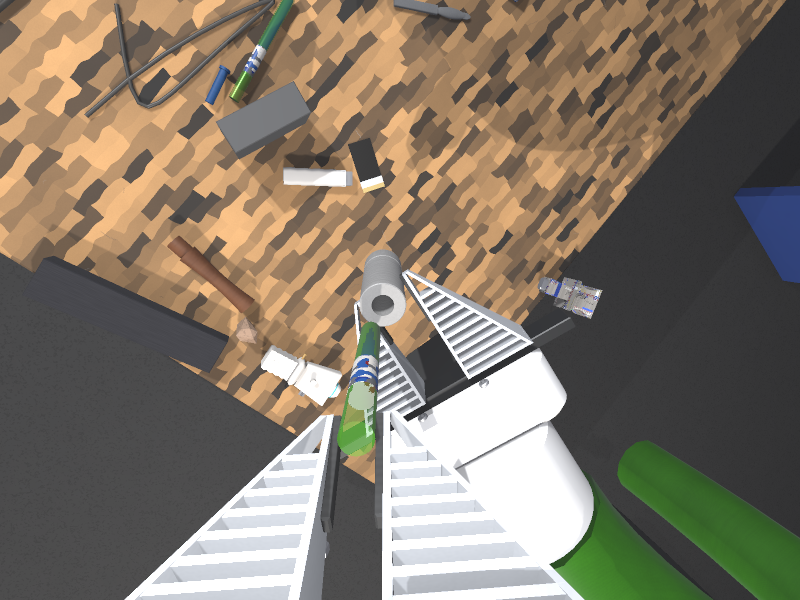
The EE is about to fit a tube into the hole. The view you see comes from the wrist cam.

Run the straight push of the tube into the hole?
Not yet. Tilt the tube's tail end 11° away from the camera, pivoting on its leading end. Shift the tube 4.7 mm right and 10.3 mm toward the camera. Then slide it straight in.
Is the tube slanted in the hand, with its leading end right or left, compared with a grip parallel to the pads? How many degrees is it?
Left, 1°
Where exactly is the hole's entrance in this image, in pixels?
(382, 305)
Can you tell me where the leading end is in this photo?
(371, 330)
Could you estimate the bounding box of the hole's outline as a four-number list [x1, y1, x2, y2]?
[371, 294, 394, 315]
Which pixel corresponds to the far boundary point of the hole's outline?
(382, 315)
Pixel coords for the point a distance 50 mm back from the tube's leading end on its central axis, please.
(365, 371)
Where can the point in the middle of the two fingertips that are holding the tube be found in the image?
(359, 419)
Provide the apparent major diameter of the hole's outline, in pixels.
23 px
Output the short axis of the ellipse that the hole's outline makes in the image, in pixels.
21 px
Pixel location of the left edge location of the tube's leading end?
(362, 330)
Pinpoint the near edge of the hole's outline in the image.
(383, 294)
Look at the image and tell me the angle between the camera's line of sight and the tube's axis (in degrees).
15°
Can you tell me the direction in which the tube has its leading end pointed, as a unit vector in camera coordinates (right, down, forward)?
[-0.05, -0.18, 0.98]
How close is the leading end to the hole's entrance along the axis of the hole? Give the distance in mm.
3.5 mm
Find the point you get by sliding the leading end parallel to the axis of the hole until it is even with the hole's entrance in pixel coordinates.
(371, 326)
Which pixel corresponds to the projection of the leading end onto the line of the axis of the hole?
(382, 308)
